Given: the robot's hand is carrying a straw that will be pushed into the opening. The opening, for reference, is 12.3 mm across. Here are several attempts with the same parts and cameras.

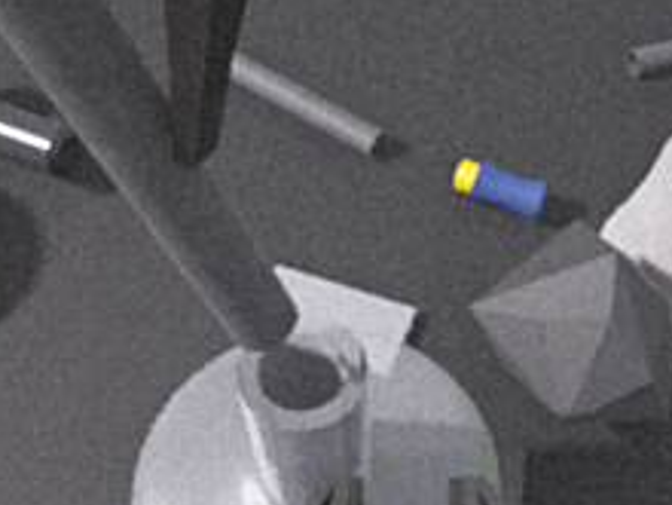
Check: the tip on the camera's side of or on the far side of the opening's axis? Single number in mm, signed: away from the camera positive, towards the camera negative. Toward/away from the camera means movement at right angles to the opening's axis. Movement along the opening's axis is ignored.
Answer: 3
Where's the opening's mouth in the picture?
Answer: [302, 370]

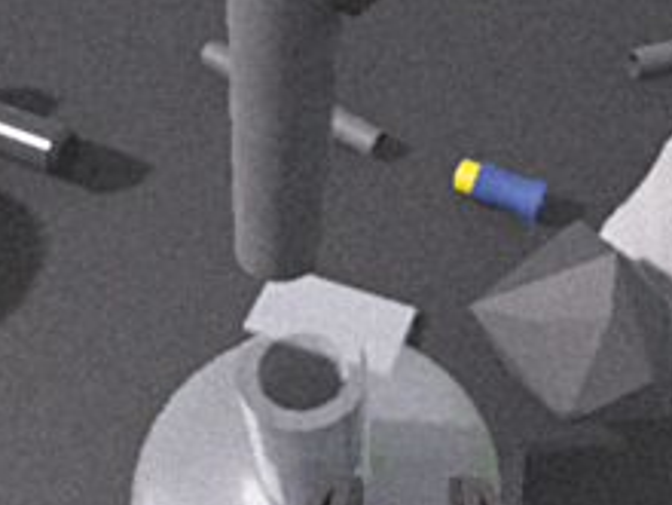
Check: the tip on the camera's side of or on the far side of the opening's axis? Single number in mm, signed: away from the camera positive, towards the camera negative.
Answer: -2
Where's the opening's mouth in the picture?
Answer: [302, 370]

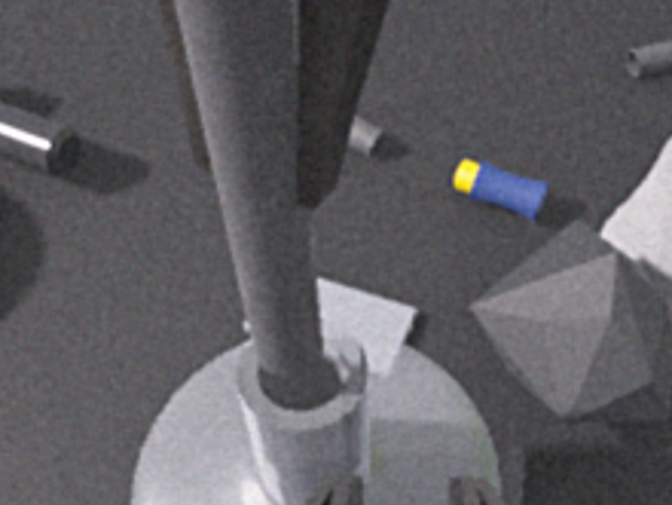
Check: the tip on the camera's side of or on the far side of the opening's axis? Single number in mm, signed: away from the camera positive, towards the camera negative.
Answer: 1
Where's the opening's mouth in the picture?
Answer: [302, 370]

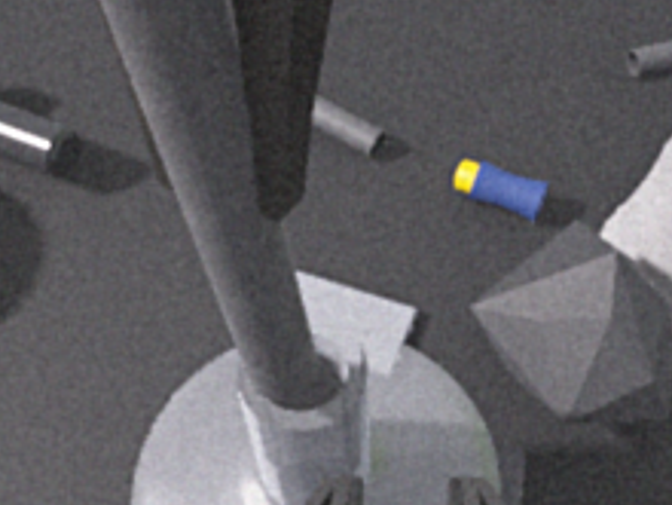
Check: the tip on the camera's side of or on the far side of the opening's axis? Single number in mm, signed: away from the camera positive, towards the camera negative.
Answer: -3
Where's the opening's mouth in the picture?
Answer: [302, 370]

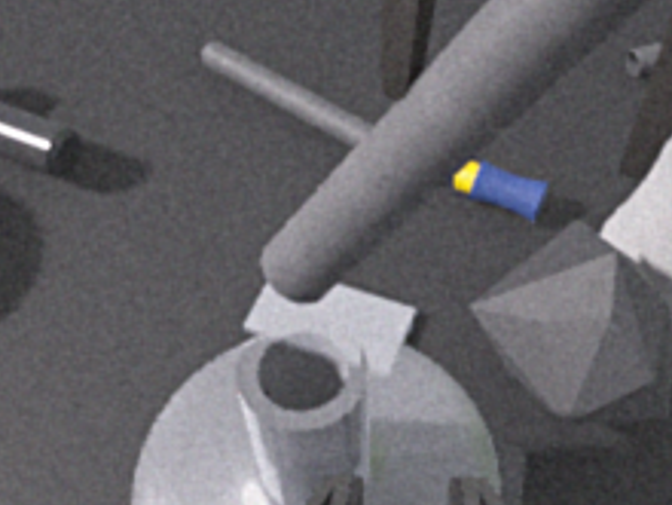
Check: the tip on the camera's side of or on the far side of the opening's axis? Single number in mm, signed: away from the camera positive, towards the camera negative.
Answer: 3
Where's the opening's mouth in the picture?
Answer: [302, 370]

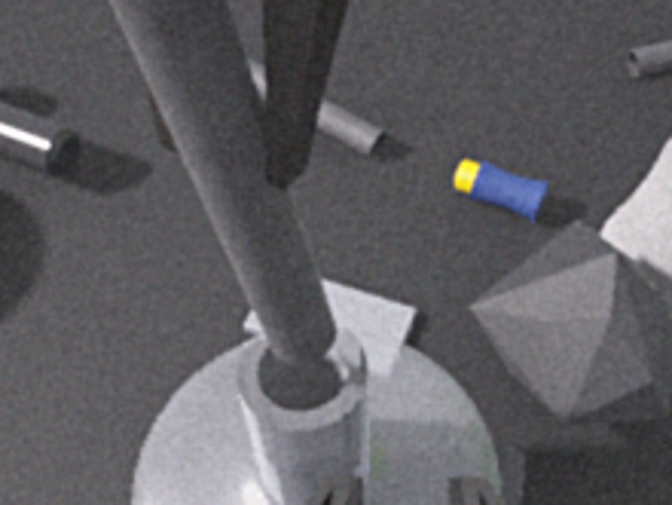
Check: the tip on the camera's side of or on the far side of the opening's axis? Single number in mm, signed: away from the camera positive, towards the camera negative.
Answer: 2
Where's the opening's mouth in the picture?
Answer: [302, 370]

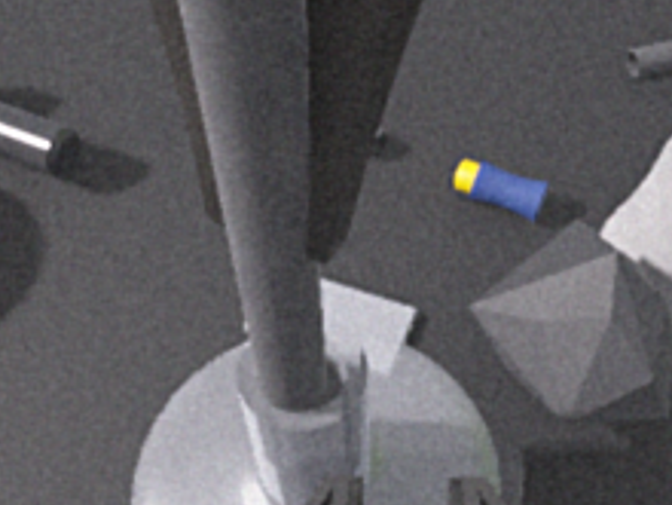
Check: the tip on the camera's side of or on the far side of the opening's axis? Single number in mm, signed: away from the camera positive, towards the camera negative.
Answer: -2
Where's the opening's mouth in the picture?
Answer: [302, 370]

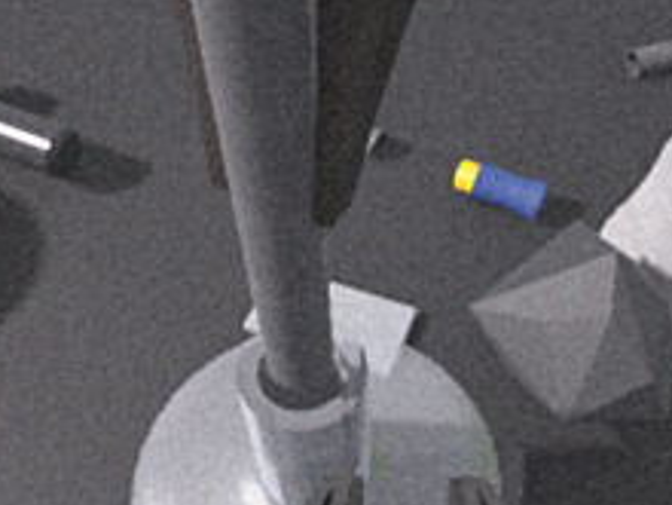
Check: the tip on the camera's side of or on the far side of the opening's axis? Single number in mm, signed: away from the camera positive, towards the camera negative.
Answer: 0
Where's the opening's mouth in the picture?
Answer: [302, 370]
